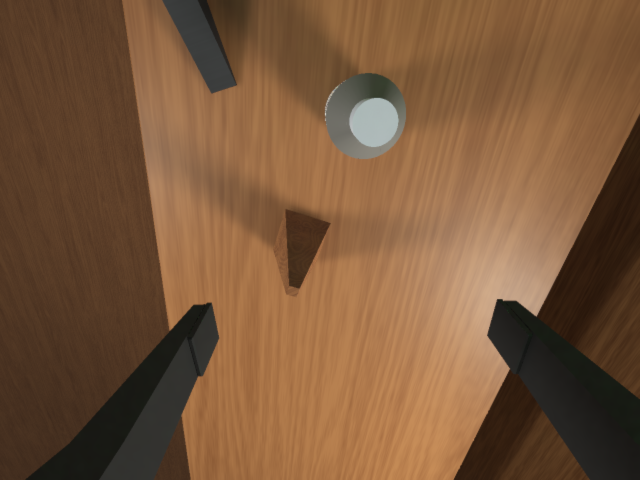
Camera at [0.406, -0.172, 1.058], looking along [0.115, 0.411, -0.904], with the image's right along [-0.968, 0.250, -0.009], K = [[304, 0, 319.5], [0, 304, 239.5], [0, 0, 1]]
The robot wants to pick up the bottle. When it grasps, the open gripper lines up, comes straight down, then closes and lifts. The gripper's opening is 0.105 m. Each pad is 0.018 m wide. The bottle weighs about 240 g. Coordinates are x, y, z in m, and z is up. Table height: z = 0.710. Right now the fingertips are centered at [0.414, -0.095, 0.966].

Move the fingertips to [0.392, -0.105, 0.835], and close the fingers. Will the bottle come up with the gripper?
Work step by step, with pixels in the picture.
Open fingertips: [294, 188] and [434, 185]
Their height above the table: 0.125 m
Way in: clear.
Between the pads: nothing. They close 0.024 m to the side of it.
Answer: No.

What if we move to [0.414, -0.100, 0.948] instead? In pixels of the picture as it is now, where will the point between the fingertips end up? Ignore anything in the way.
[346, 282]

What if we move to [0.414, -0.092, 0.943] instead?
[349, 290]

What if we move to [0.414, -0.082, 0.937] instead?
[352, 299]

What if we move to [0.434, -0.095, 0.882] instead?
[311, 237]

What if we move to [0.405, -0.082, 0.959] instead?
[379, 328]

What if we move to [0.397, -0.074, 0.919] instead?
[384, 284]

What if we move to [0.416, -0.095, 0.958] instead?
[348, 306]
